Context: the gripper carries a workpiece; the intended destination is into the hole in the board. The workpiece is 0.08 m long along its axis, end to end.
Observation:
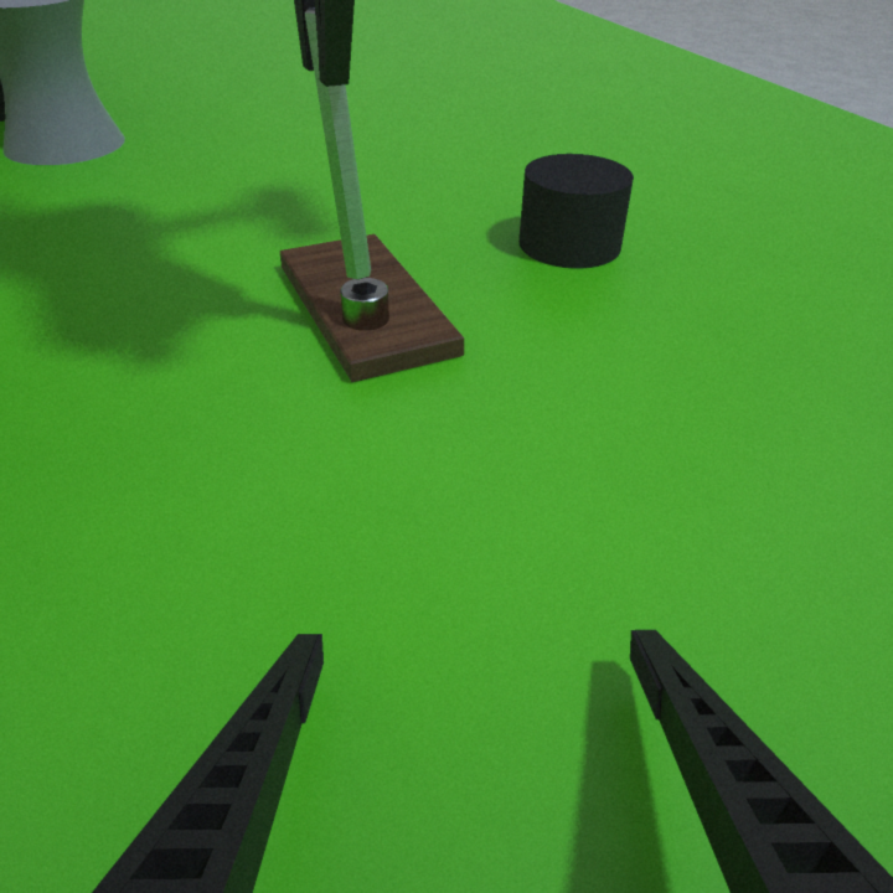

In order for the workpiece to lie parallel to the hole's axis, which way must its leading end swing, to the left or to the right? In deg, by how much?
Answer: left, 5 degrees

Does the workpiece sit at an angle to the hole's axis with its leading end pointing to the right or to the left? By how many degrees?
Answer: right, 5 degrees

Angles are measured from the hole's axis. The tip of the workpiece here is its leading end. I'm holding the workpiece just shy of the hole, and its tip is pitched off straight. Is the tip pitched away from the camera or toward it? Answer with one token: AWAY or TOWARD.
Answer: TOWARD

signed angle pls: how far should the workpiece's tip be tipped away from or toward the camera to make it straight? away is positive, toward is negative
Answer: +3°

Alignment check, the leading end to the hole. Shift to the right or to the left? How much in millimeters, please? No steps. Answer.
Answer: right, 1 mm

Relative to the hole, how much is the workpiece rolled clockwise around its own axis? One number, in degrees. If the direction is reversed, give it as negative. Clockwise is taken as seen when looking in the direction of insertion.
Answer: -3

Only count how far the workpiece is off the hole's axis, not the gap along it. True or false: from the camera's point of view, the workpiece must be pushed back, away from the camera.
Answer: False

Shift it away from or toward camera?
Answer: Toward

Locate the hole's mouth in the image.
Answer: (364, 288)

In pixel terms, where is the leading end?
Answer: (359, 274)

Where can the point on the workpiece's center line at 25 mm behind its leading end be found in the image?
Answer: (348, 202)

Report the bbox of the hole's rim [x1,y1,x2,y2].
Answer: [351, 282, 377, 295]

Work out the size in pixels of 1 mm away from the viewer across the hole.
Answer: 1.4

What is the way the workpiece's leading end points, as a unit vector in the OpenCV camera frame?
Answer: [0.07, 0.79, 0.61]

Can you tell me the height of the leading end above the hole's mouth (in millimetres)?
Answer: 4 mm

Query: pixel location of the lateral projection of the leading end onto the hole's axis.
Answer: (363, 278)

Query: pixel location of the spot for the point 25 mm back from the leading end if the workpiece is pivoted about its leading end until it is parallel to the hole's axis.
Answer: (355, 203)

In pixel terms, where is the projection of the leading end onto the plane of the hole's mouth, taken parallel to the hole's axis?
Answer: (360, 285)
